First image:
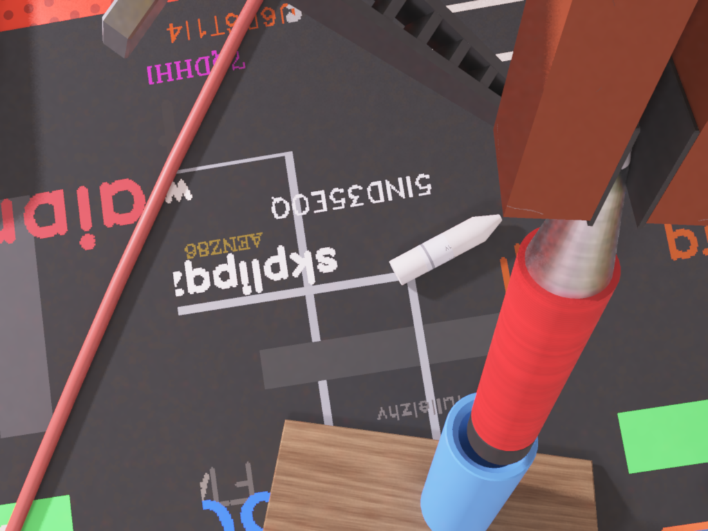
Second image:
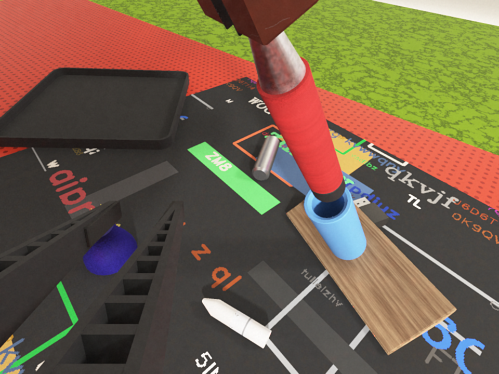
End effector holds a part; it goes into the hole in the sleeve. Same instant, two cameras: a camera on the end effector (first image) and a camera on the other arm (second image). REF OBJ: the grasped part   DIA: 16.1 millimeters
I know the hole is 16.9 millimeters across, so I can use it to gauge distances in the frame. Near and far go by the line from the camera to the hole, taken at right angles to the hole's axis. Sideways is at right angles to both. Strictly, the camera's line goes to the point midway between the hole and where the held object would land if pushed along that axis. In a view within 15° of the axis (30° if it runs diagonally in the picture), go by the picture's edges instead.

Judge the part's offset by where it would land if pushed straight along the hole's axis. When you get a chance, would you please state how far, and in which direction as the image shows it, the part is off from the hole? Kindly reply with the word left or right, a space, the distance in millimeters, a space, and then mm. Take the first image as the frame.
right 2 mm
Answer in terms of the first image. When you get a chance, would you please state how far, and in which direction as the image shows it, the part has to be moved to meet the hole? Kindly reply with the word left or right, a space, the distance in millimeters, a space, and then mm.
left 2 mm
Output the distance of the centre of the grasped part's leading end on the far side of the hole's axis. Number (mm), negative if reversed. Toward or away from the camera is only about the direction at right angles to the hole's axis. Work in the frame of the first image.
-3
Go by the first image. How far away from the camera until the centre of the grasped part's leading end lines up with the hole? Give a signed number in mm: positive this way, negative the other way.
+3
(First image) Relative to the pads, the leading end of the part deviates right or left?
right
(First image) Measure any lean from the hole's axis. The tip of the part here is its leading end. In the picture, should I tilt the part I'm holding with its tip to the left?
Yes
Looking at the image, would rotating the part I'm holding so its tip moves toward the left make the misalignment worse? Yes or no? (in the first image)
No
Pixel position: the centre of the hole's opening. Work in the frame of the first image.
[491, 434]
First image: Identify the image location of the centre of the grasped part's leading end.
[499, 434]
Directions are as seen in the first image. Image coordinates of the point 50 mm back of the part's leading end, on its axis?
[540, 332]
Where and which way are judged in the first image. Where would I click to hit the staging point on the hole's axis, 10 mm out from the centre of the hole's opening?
[498, 419]
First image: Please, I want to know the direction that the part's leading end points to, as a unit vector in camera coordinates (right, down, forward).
[0.02, 0.59, 0.81]
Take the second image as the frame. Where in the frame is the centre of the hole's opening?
[326, 201]
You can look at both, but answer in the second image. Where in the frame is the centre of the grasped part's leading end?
[328, 188]
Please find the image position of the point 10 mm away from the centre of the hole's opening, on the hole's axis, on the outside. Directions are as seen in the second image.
[322, 192]
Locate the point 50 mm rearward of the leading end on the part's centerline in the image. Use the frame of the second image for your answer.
[302, 124]
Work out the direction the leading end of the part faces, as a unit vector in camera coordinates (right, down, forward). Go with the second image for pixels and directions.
[0.40, 0.45, 0.80]
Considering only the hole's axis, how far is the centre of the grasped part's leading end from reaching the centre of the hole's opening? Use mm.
10 mm
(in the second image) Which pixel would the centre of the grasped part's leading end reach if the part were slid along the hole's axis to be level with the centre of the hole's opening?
[332, 196]
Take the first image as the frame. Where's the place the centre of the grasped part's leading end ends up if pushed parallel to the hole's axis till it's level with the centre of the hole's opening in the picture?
[492, 448]
